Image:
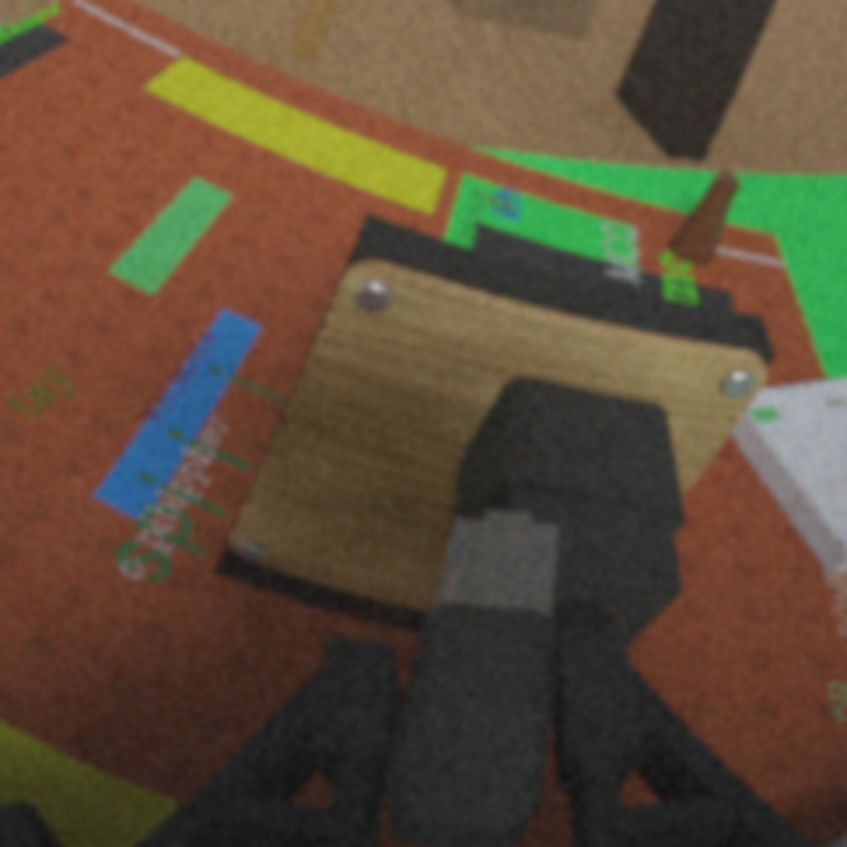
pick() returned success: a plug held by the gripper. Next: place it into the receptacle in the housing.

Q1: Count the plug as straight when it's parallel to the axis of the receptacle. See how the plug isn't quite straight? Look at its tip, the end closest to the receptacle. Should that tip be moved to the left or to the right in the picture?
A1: Left

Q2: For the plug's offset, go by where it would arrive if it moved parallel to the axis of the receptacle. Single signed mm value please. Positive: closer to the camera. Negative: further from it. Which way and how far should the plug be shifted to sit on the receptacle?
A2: -34.9

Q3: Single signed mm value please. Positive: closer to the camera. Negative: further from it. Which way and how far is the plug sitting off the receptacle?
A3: 34.9

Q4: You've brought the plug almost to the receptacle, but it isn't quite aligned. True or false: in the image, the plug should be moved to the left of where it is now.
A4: False

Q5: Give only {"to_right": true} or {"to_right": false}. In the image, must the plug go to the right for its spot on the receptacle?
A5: {"to_right": true}

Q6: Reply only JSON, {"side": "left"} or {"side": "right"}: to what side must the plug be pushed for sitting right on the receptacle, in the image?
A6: {"side": "right"}

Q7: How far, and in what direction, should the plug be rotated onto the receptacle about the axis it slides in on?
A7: 19 degrees clockwise

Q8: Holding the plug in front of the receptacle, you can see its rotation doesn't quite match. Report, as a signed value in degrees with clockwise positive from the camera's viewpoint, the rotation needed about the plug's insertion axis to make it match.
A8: +19 degrees
